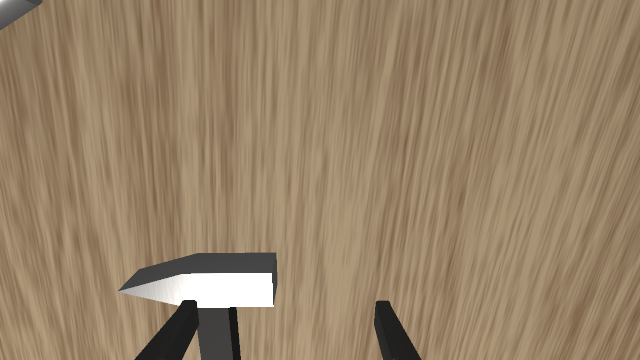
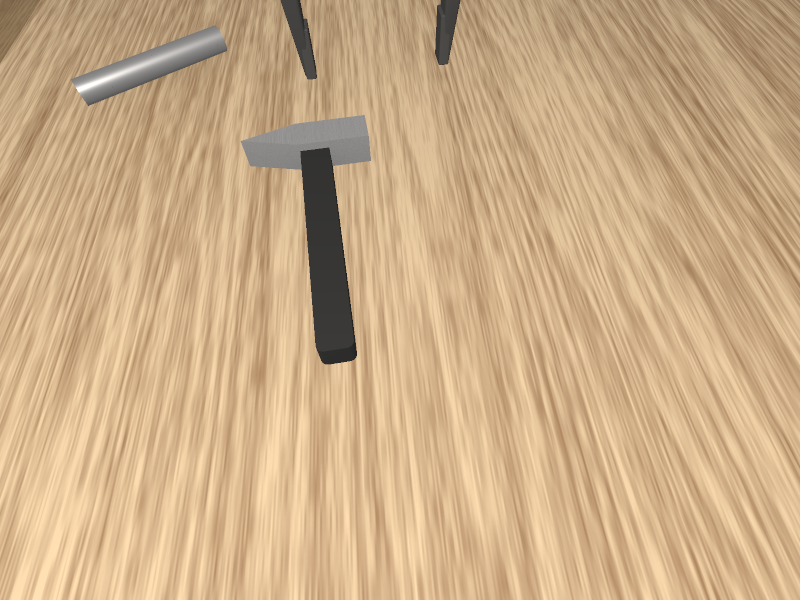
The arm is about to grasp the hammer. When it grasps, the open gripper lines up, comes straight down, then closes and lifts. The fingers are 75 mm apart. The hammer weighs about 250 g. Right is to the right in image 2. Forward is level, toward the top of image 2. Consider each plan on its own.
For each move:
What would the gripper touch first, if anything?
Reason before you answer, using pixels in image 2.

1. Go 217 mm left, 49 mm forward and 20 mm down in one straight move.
Path of the gripper's tip: (377, 66) to (79, 59)
Height above the table: 53 mm to 33 mm
Nothing is in the way.
Answer: Nothing

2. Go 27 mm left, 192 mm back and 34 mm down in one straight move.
Path of the gripper's tip: (377, 66) to (313, 378)
Height above the table: 53 mm to 20 mm
Nothing is in the way.
Answer: Nothing
